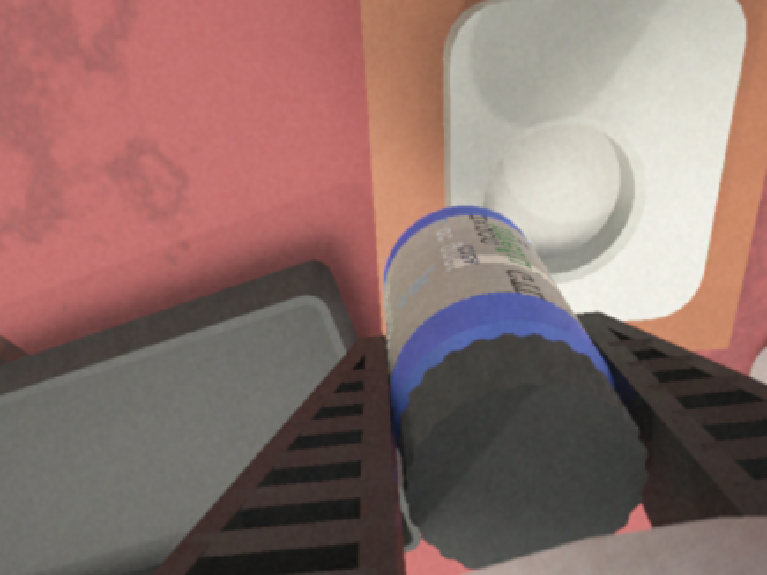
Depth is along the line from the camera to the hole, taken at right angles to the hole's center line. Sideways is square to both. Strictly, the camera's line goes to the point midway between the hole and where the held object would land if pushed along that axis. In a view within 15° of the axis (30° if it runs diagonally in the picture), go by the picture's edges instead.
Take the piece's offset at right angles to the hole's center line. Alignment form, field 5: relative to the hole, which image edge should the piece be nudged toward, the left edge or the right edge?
Right edge

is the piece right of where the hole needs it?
no
